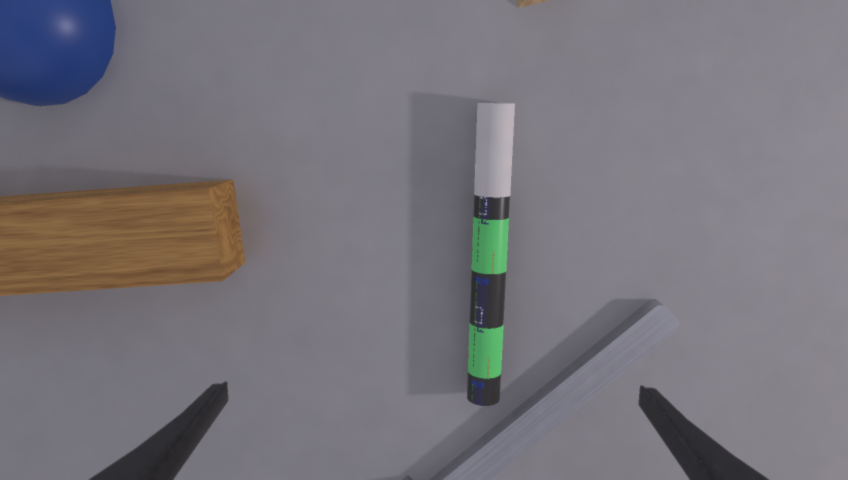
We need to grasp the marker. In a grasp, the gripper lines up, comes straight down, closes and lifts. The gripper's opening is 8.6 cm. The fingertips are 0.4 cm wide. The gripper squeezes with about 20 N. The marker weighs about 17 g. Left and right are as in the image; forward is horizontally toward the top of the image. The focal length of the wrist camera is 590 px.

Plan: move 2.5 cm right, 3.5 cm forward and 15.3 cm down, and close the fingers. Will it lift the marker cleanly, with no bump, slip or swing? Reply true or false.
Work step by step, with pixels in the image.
Open fingertips: (392, 159) and (584, 160)
Their height above the table: 0.6 cm
Way in: clear.
The fingers overlap it by 1.1 cm from their tips.
Width at the pads: 1.5 cm
Once gripped, the pads press on it head-on.
Weight: about 17 g
Center of mass: (489, 258), 4.5 cm horizontally from the middle of where it's gripped
The pads can hold that.
Answer: true

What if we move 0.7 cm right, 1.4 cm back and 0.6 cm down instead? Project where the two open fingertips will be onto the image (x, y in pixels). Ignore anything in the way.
(274, 433) and (657, 437)

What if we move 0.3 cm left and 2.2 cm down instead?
(246, 349) and (596, 352)

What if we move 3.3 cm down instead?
(270, 332) and (596, 334)

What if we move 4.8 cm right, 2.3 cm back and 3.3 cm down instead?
(452, 414) and (771, 417)

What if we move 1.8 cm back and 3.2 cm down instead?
(274, 394) and (594, 397)
